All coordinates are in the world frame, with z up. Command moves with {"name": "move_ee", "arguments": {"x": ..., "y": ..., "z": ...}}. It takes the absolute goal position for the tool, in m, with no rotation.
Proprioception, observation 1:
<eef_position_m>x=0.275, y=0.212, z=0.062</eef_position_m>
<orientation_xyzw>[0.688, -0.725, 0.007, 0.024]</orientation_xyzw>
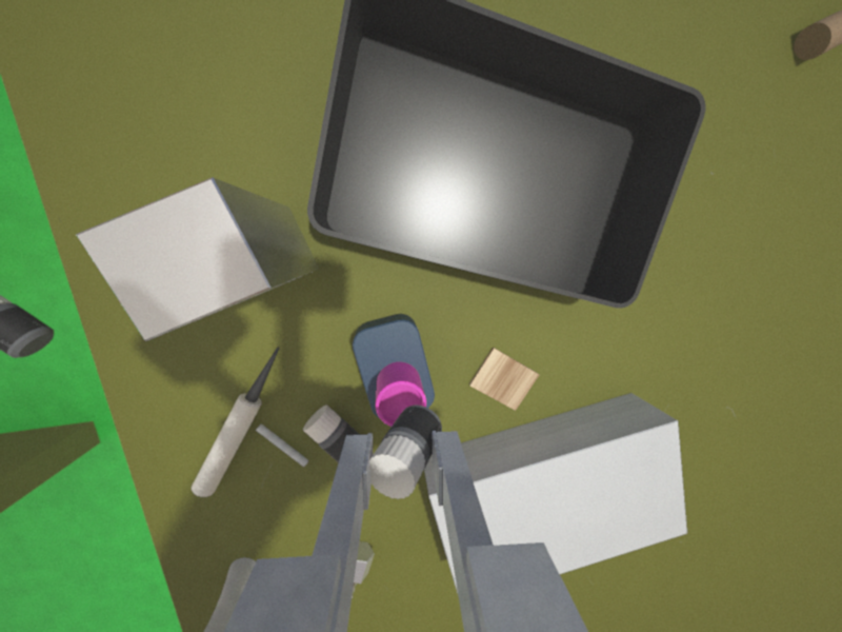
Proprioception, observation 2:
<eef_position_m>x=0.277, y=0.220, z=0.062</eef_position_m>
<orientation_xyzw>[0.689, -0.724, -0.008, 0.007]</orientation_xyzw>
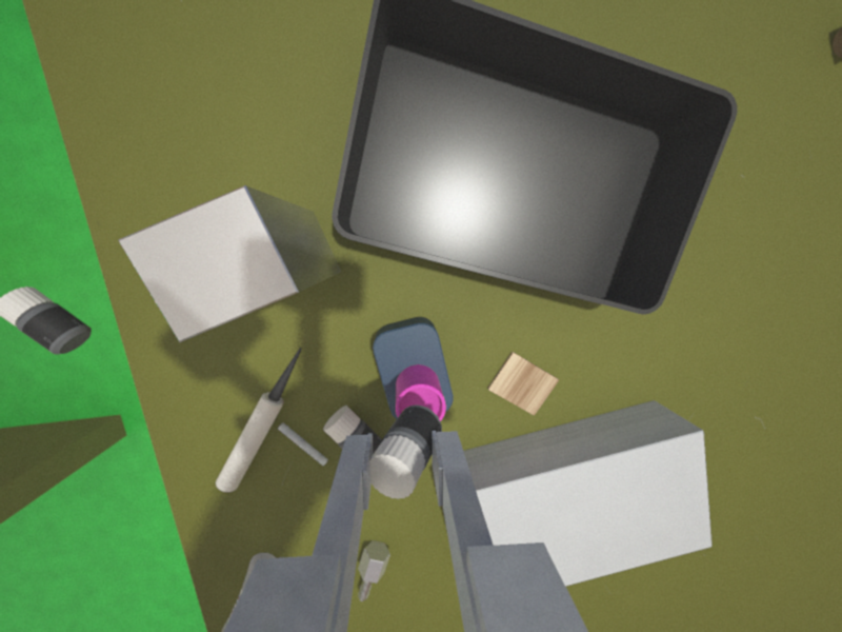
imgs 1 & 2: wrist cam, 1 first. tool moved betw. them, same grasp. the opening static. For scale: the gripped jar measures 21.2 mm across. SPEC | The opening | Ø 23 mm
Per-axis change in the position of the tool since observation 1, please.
x=0.002, y=0.008, z=0.000
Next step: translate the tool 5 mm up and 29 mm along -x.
{"name": "move_ee", "arguments": {"x": 0.248, "y": 0.220, "z": 0.067}}
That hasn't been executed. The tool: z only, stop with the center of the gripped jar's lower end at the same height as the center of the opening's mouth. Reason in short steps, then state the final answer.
Now at x=0.277, y=0.220, z=0.062
Move by x=0.000, y=0.000, z=-0.016
x: 0.277 + 0.000 = 0.277
y: 0.220 + 0.000 = 0.220
z: 0.062 - 0.016 = 0.046
Answer: {"name": "move_ee", "arguments": {"x": 0.277, "y": 0.220, "z": 0.046}}
